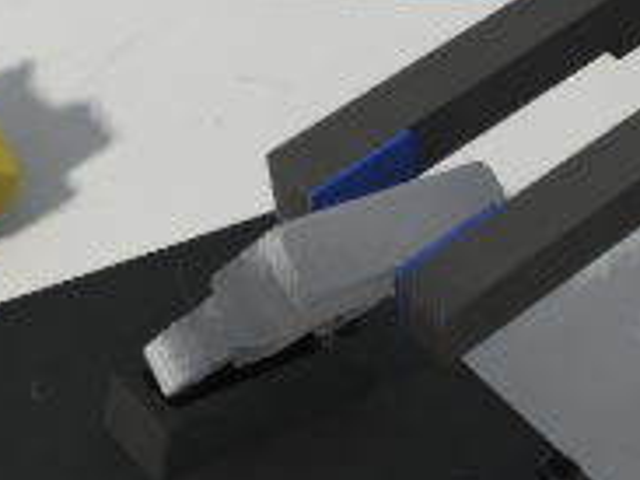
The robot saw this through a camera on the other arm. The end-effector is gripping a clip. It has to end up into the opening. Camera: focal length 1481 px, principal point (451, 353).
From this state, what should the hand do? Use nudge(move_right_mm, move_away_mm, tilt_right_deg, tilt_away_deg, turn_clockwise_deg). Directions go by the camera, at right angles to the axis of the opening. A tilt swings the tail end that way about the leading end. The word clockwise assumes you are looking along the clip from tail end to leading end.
nudge(2.3, 2.1, -24, 22, 1)

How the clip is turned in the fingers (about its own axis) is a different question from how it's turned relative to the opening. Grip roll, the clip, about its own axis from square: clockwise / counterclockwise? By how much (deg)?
counterclockwise, 2 deg

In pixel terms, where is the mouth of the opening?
(256, 349)

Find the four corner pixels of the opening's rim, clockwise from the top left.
(136, 371), (330, 295), (367, 329), (172, 411)

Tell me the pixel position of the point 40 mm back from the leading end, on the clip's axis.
(392, 234)

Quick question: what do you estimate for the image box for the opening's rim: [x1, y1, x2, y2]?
[136, 295, 367, 411]

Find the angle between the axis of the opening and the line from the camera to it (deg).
48 deg

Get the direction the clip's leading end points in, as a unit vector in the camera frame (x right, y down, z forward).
[-0.57, 0.32, 0.75]

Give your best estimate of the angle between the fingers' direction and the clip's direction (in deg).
71 deg

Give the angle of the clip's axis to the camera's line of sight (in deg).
34 deg

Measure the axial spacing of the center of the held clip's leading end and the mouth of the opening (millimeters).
3.5 mm

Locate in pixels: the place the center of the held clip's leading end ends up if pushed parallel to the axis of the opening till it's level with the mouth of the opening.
(239, 356)
